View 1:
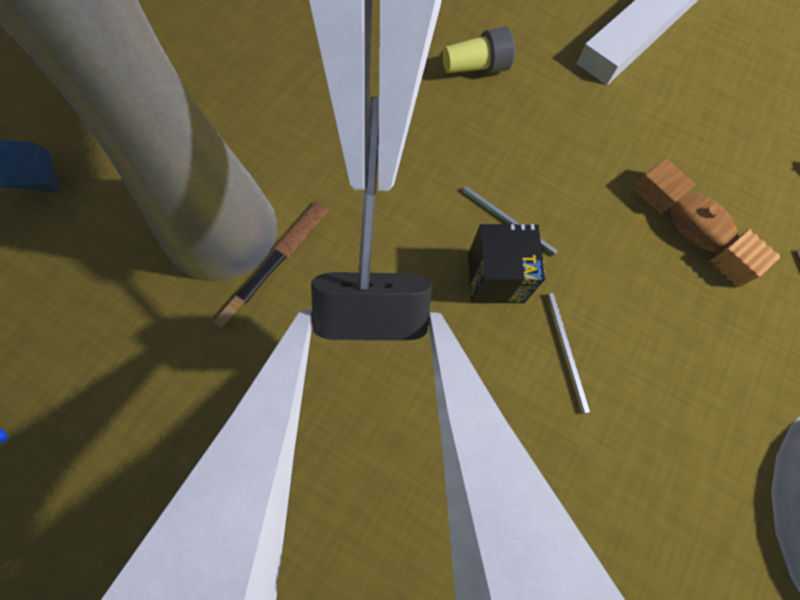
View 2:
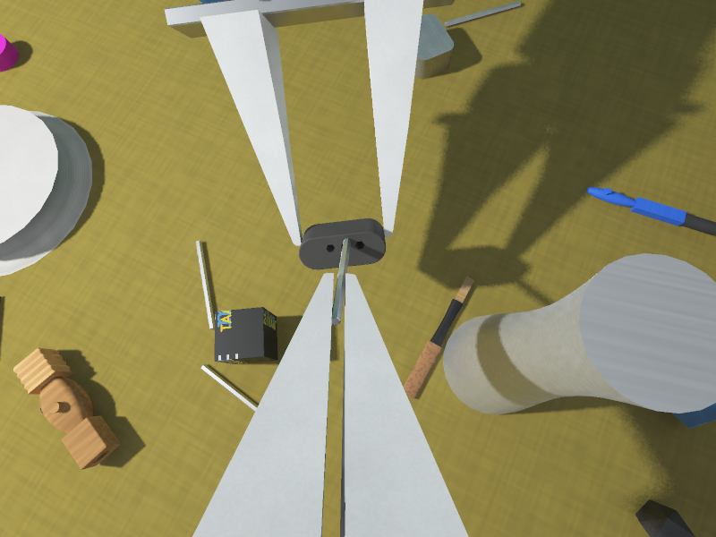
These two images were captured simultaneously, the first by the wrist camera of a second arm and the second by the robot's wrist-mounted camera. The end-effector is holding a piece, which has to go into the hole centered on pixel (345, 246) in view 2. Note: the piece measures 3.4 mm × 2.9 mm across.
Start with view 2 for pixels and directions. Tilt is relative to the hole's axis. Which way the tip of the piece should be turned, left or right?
It should be turned to the left.

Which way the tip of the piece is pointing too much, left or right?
It points too much to the right.

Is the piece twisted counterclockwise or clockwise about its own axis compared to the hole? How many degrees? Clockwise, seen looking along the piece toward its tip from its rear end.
Hard to tell from this view: somewhere between 9.0° clockwise and 23.0° counterclockwise. I'd look again from closer, or from another side.

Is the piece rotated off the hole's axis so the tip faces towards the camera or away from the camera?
Towards

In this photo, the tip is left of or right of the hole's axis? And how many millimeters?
Right, 0.6 mm

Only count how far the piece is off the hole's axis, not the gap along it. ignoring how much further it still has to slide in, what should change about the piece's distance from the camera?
make it farther
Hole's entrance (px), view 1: (366, 285)
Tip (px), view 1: (363, 287)
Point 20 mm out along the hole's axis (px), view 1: (368, 220)
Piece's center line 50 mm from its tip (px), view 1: (376, 104)
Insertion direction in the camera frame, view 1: [-0.05, 0.88, 0.46]
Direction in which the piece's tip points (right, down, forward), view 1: [-0.10, 0.92, 0.38]
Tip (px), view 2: (347, 241)
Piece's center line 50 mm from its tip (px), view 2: (336, 318)
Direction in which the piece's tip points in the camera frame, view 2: [0.05, -0.53, 0.85]
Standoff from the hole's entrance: 0.2 mm
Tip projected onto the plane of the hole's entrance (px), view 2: (347, 241)
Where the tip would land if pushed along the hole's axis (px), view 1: (363, 288)
